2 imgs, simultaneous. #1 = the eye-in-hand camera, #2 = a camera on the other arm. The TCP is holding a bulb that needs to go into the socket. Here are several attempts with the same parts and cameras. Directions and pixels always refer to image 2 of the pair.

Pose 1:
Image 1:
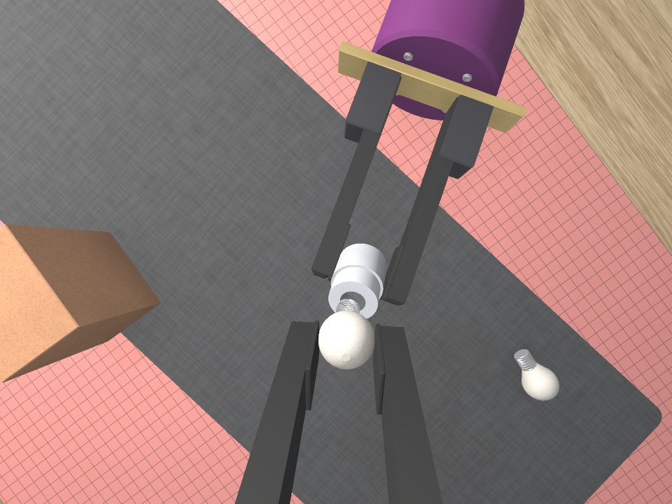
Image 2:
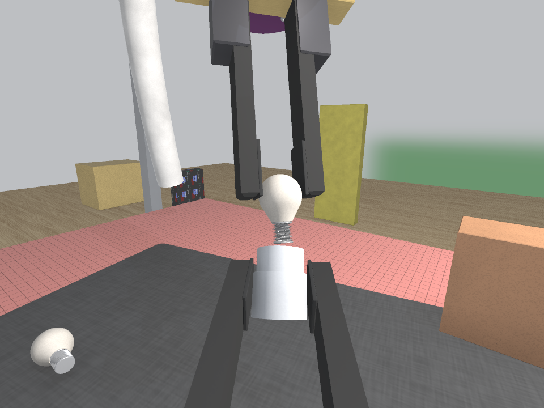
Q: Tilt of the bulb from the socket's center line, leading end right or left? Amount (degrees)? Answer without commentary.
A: Right, 5°
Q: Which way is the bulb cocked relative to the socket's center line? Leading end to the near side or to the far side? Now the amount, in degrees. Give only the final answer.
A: Far side, 13°
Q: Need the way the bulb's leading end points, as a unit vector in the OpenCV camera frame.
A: [0.06, 0.99, -0.10]

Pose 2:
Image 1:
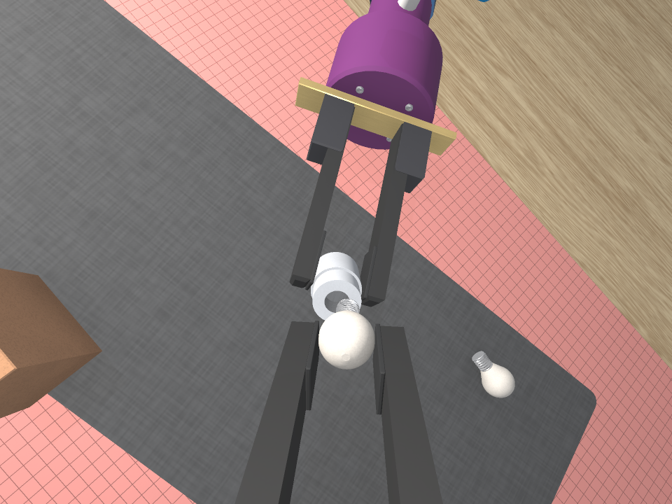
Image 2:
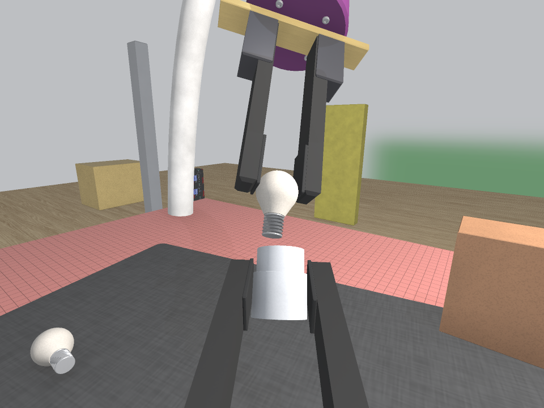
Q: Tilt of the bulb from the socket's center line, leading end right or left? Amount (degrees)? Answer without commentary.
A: Left, 4°
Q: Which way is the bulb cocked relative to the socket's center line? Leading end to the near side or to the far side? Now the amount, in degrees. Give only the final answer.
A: Near side, 1°
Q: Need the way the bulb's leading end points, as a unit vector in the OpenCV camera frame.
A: [-0.11, 0.94, -0.33]

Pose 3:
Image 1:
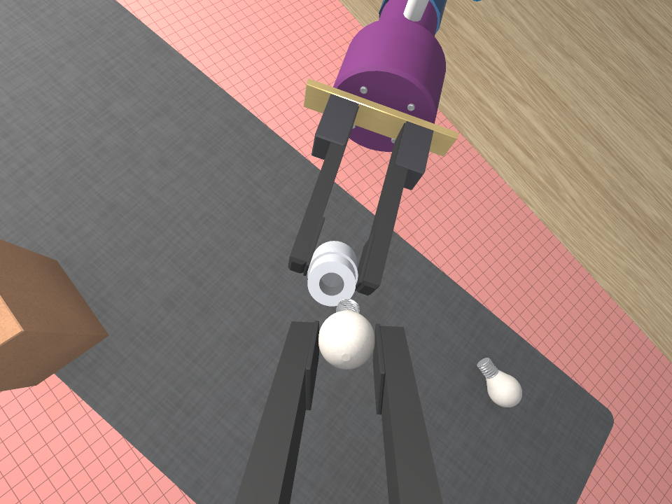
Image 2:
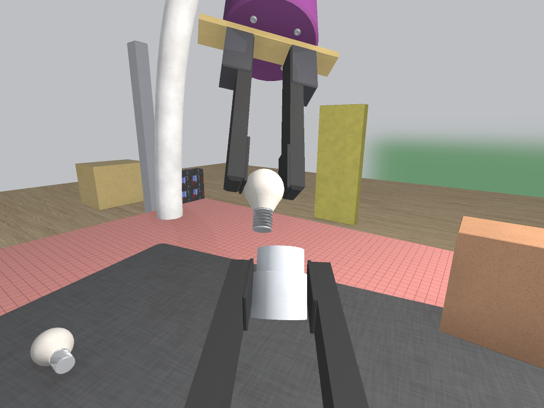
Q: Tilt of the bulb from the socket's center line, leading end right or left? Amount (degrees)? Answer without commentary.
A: 0°
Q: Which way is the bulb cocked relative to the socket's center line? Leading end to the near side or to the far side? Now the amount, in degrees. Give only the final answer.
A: Near side, 4°
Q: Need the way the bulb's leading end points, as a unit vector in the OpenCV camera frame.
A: [-0.03, 0.92, -0.39]

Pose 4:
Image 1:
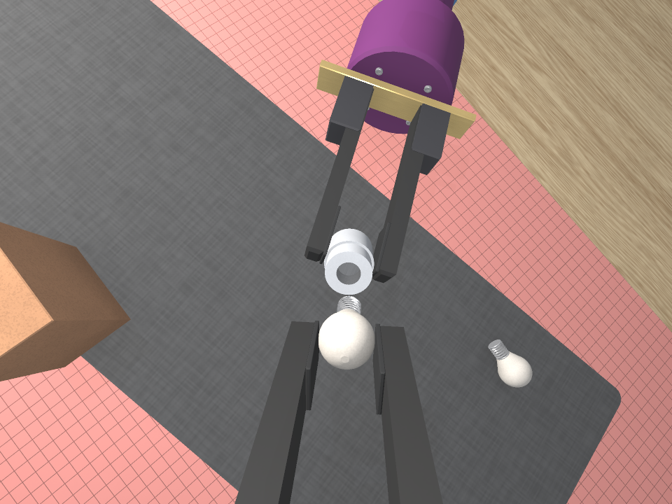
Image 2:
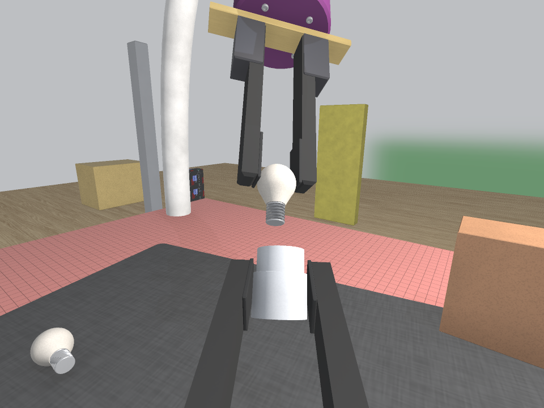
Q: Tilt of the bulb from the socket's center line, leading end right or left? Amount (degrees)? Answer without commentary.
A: 0°
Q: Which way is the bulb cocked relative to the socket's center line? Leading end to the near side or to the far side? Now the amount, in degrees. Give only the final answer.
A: Near side, 5°
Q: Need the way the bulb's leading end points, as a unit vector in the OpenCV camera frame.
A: [-0.04, 0.92, -0.39]
